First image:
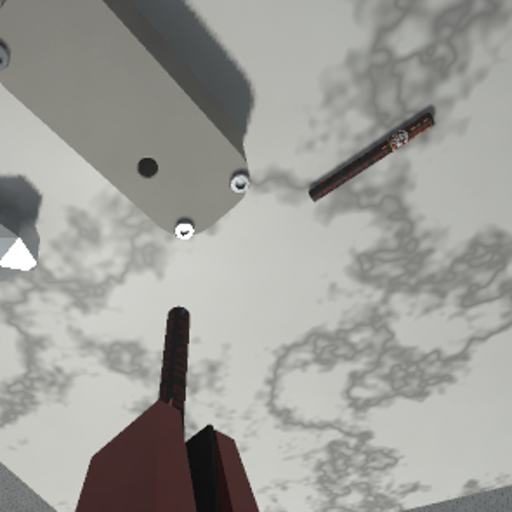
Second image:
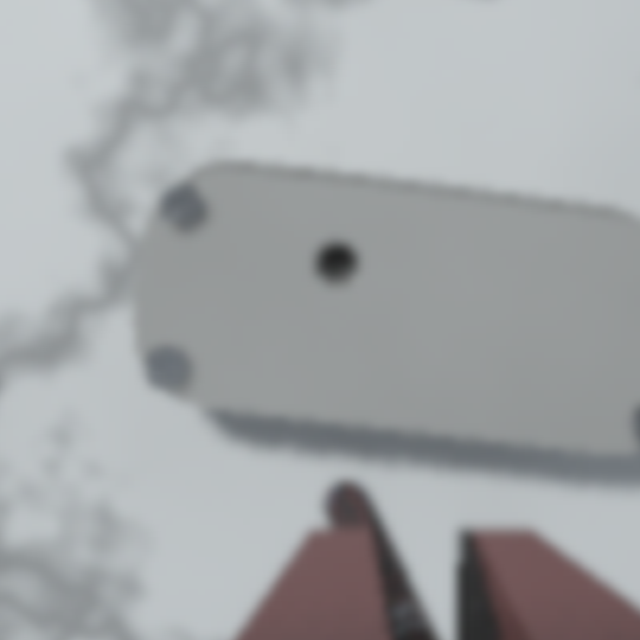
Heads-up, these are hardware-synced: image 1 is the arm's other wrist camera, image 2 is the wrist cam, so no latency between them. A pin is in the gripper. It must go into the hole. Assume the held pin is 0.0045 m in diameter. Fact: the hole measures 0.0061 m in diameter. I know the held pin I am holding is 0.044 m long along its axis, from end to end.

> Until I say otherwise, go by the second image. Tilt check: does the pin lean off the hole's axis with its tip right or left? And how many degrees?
left, 6.5 degrees
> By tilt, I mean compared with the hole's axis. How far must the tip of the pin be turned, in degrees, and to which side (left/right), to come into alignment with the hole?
6.5 degrees, right
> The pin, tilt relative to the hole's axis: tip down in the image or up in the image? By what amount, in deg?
up, 1.3 degrees
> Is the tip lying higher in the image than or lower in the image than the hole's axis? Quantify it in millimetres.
lower, 11.5 mm
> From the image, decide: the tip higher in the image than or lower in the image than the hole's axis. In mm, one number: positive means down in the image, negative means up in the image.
11.5
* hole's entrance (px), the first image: x=147, y=168
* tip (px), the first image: x=179, y=315
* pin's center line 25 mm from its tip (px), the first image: x=171, y=401
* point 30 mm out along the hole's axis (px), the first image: x=146, y=222
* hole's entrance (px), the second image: x=337, y=264
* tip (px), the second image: x=346, y=502
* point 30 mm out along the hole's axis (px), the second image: x=340, y=296
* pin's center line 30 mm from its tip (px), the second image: x=401, y=628
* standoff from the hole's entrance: 78.4 mm
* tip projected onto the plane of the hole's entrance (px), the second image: x=337, y=345
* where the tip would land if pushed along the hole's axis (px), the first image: x=172, y=138
